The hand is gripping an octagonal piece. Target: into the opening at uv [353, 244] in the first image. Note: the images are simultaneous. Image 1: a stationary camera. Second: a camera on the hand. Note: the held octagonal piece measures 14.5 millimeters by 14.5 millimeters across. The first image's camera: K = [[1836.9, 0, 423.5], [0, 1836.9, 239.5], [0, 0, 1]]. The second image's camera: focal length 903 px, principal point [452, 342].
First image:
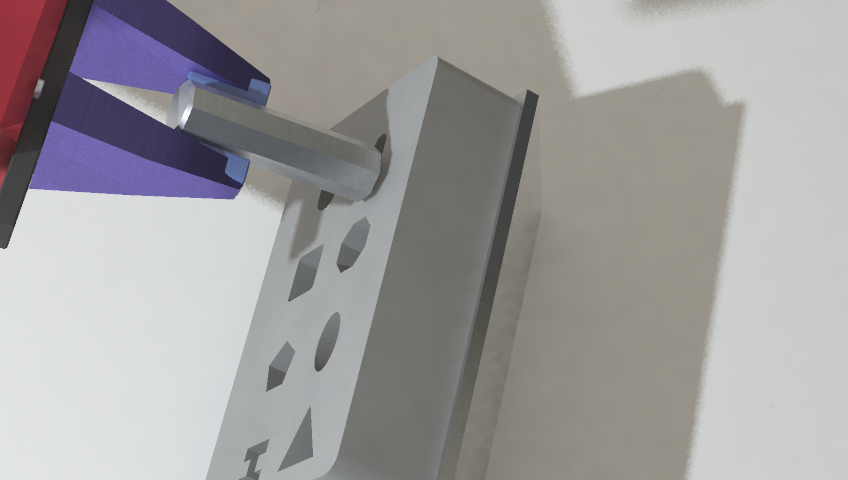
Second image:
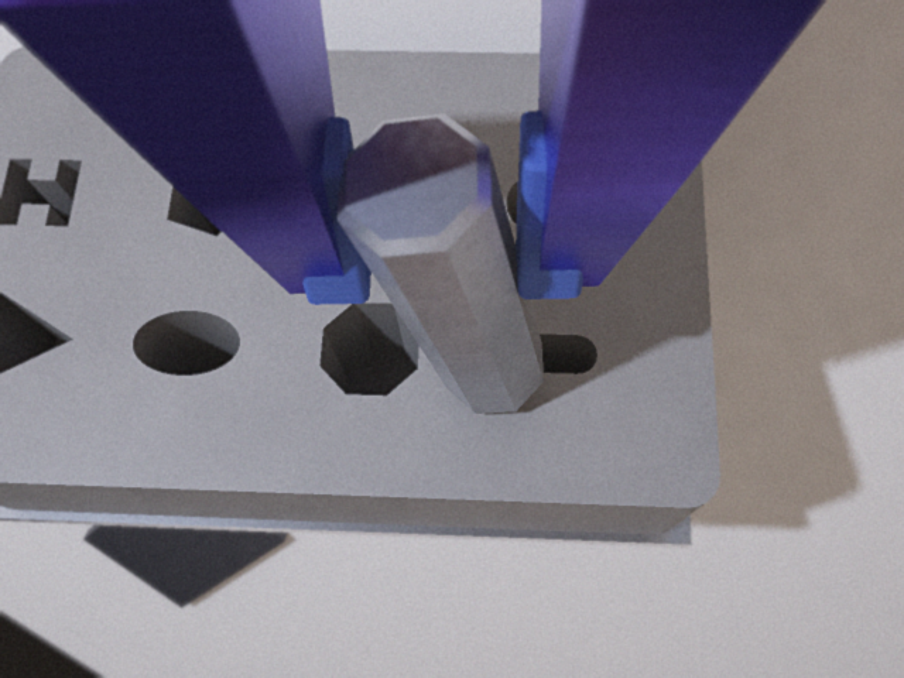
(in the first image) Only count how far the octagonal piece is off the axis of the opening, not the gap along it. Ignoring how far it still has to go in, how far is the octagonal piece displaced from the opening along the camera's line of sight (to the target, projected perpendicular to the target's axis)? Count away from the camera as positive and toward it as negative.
+7.0 mm
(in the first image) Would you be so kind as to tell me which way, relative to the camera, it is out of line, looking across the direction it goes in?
Away from the camera
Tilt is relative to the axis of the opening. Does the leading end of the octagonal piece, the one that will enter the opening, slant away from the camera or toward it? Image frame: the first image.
away
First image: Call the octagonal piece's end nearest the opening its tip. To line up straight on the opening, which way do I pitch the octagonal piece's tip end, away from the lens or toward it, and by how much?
Toward the lens, 5°
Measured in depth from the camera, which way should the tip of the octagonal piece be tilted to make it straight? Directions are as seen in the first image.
Toward the camera
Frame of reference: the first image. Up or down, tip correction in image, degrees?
Down 7°
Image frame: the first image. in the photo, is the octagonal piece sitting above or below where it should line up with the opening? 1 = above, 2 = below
1
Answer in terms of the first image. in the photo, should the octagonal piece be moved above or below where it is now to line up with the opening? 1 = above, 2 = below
2
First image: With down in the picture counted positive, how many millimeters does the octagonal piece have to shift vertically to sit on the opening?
18.4 mm
